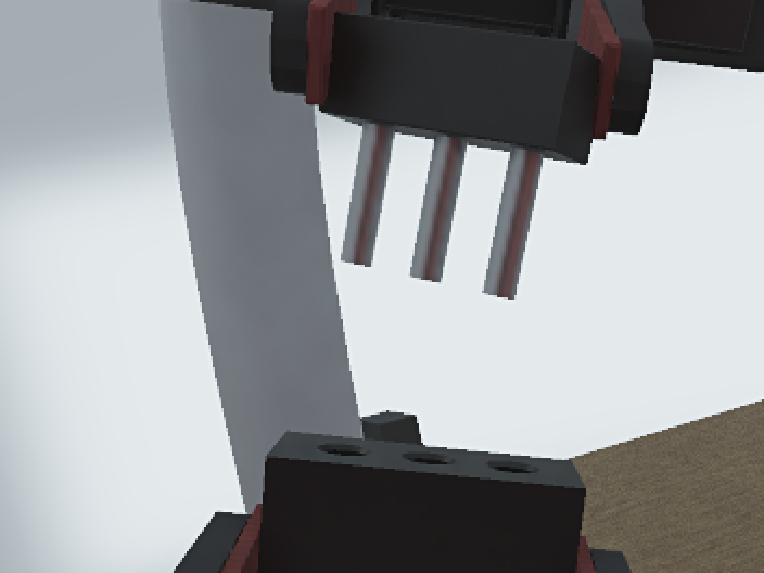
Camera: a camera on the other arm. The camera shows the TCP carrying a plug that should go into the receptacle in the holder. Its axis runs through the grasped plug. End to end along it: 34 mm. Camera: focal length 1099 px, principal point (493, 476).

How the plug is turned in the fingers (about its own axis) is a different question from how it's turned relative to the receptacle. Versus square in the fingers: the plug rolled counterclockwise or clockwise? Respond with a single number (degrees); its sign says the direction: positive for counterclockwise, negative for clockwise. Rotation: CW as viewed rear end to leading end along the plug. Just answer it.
-27.3
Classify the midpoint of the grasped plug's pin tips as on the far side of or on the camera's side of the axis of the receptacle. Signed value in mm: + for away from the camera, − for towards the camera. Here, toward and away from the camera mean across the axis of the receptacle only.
8.9
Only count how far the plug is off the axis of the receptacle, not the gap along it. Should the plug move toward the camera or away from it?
toward
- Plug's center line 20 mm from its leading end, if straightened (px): (439, 137)
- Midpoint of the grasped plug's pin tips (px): (425, 279)
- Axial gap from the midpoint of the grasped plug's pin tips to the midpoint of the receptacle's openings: 24.5 mm
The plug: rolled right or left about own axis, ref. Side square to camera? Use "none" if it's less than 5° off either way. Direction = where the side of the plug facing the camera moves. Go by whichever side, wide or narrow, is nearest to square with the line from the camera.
Left
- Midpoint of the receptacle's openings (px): (429, 458)
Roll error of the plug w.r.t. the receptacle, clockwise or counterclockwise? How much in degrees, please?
27.3° clockwise
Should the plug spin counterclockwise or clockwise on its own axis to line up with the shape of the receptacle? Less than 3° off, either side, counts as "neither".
Counterclockwise
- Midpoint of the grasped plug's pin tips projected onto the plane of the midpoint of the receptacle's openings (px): (409, 444)
